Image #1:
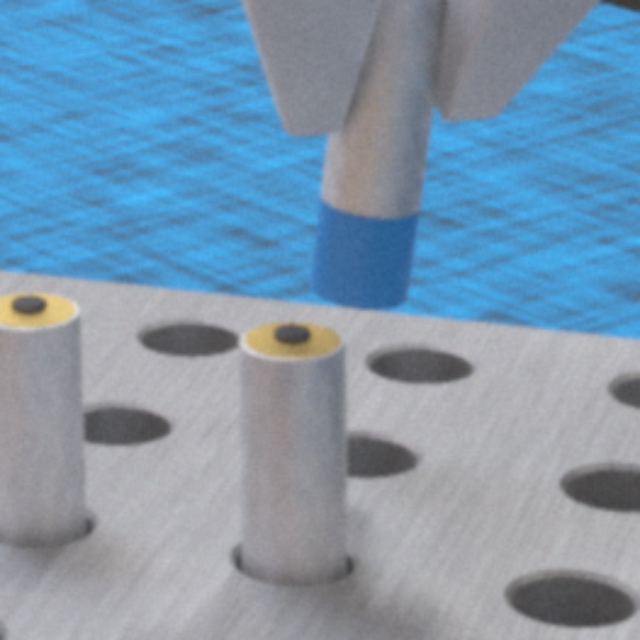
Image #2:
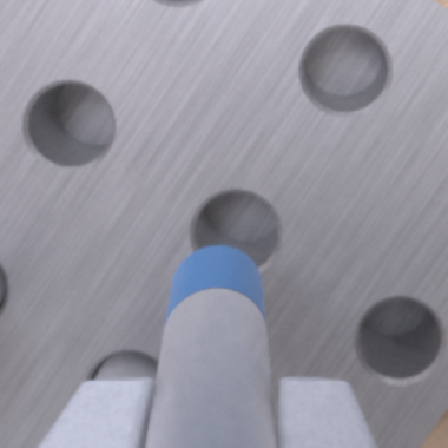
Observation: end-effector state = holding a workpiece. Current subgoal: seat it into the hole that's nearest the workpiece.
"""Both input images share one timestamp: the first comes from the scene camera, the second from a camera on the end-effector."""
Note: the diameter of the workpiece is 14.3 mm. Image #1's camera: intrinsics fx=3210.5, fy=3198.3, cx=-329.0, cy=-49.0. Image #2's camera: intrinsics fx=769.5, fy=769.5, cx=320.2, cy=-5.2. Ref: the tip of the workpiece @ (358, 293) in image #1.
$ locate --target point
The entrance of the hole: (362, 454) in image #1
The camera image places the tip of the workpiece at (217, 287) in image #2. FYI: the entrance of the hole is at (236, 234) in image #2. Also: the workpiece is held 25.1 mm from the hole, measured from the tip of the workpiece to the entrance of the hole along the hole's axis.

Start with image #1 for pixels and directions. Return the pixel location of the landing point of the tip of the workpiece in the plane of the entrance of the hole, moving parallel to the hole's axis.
(358, 452)
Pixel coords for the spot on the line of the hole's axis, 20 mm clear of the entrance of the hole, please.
(361, 328)
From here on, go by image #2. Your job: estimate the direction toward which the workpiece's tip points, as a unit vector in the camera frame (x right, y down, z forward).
[-0.12, -0.10, 0.99]
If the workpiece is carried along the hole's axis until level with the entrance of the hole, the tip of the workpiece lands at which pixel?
(234, 230)
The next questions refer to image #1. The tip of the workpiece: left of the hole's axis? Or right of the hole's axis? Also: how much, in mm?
left, 0.5 mm
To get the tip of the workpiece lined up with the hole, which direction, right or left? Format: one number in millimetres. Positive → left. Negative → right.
-0.5
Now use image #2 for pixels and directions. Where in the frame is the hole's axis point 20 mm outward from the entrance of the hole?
(222, 279)
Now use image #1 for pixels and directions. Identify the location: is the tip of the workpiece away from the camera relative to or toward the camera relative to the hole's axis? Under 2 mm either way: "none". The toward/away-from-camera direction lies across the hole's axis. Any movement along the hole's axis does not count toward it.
none
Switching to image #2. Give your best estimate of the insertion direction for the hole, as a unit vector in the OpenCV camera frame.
[0.00, -0.06, 1.00]
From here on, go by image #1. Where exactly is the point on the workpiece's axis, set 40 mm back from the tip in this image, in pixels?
(392, 34)
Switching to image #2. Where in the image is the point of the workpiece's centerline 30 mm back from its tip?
(212, 406)
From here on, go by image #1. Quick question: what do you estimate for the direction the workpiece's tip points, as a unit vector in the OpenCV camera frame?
[-0.06, 0.96, 0.27]
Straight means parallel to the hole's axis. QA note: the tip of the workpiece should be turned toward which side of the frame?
Right
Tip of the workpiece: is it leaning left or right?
Left.
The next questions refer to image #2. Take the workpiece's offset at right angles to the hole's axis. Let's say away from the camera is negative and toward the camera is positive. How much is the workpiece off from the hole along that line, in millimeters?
+0.7 mm
